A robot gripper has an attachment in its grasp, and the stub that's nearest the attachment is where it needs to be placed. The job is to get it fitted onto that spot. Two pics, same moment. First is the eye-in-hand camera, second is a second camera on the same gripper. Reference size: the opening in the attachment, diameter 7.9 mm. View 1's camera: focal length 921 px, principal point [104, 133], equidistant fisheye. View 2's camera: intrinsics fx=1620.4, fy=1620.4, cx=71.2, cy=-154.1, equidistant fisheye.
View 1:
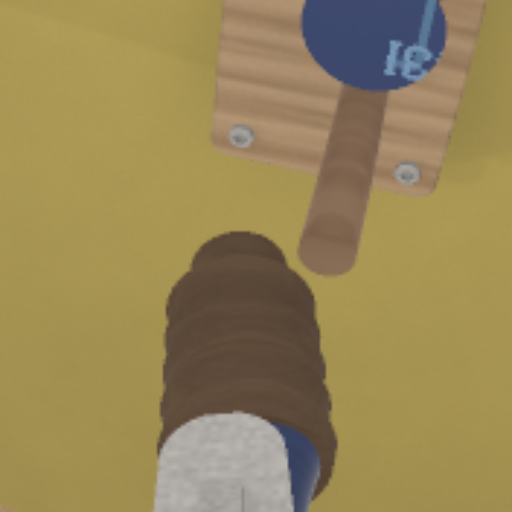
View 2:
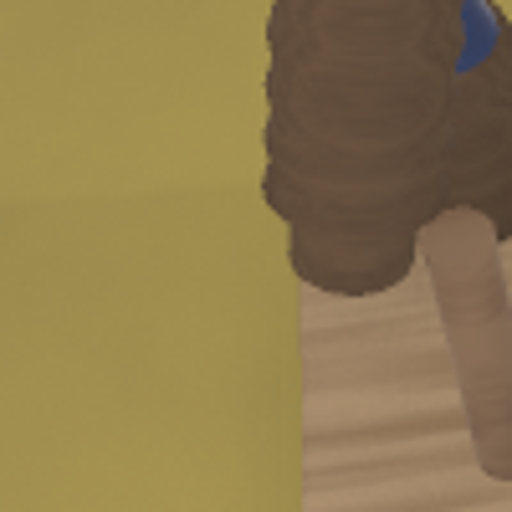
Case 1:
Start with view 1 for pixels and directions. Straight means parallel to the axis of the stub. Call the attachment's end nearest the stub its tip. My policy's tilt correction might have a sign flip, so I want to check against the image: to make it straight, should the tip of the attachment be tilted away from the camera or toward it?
The tip should be tilted toward the camera.
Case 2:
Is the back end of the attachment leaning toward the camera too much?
Yes
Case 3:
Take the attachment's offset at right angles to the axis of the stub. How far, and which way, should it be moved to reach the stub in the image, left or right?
9.8 mm right
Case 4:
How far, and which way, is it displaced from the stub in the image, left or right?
9.8 mm left
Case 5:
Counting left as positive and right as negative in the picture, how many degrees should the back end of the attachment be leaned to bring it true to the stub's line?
14°
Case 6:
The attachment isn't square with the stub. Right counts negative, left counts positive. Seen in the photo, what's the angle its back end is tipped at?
-14°
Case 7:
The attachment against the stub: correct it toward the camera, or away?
toward the camera
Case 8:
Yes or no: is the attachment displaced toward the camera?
No
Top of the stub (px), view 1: [326, 254]
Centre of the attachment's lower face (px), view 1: [238, 271]
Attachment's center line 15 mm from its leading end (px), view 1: [242, 347]
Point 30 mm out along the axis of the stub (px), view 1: [272, 453]
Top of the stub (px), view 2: [457, 237]
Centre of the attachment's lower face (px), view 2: [351, 256]
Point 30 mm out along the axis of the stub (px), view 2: [404, 22]
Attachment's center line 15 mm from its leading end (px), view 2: [359, 128]
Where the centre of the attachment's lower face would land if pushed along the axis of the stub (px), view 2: [357, 277]
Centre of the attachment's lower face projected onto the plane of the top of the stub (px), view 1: [245, 252]
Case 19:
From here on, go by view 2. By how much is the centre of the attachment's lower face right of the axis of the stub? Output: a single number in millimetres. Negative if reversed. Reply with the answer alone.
-10.3
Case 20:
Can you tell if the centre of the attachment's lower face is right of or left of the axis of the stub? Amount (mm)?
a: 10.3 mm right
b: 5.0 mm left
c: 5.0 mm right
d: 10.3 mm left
d
